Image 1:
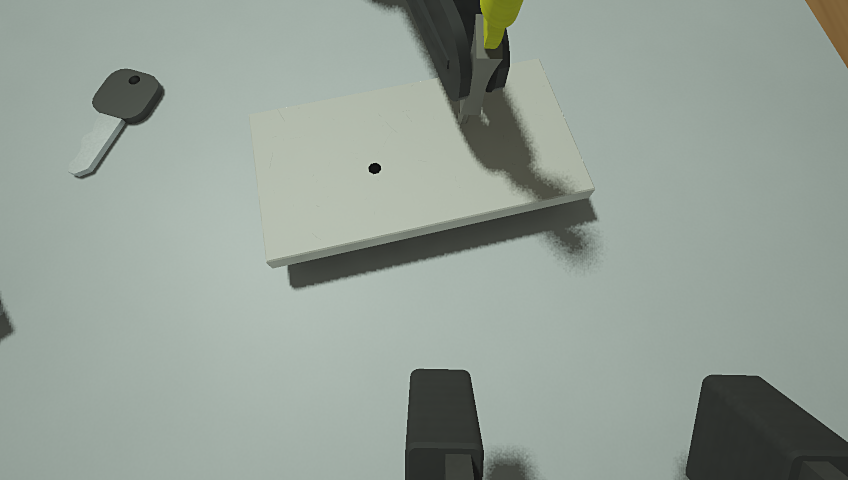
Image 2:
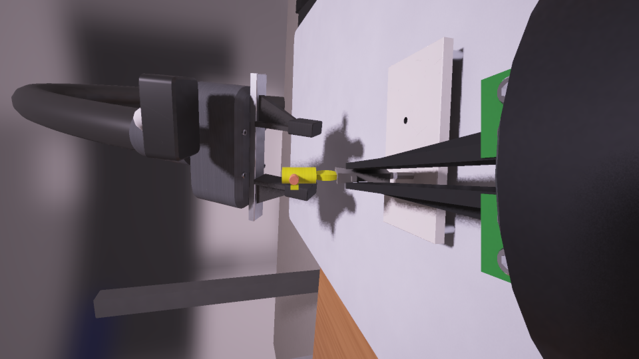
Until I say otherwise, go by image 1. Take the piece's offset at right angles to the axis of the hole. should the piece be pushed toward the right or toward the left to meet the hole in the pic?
toward the left

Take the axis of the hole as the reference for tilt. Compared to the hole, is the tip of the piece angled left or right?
Left.

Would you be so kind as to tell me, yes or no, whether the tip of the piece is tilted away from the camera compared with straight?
Yes

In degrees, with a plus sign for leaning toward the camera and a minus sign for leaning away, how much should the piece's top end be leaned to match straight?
-11°

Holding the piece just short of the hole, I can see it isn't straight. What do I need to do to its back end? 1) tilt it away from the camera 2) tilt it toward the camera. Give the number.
1

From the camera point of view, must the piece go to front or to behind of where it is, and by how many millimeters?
To front, 16.6 mm

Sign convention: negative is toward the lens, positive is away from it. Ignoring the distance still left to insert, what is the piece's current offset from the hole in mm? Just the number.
16.6
